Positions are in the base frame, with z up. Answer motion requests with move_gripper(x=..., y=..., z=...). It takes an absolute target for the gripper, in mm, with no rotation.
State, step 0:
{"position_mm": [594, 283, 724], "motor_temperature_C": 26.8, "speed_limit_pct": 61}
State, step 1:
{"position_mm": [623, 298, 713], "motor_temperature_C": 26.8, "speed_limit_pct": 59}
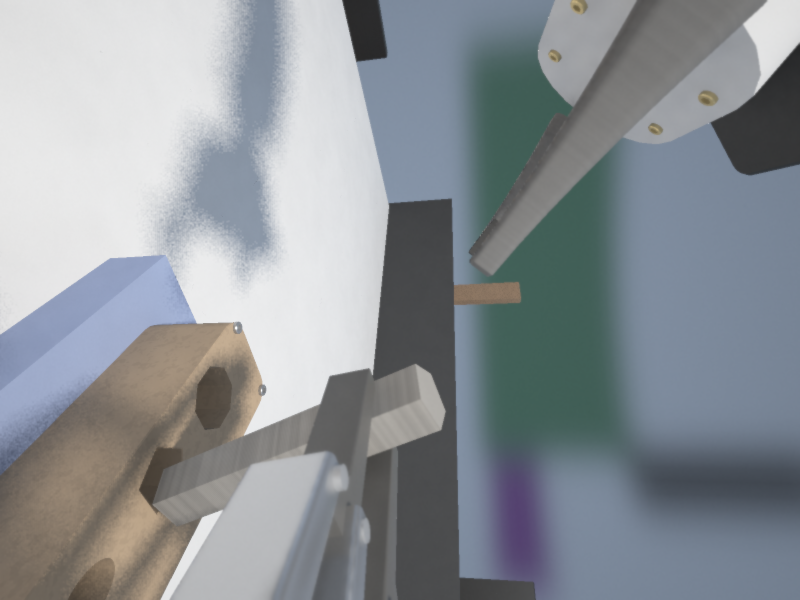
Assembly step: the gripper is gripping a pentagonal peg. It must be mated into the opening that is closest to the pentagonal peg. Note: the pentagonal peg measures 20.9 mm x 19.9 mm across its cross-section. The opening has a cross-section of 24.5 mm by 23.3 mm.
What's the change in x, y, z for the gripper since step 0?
[29, 15, -11]
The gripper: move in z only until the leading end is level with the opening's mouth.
move_gripper(x=623, y=298, z=706)
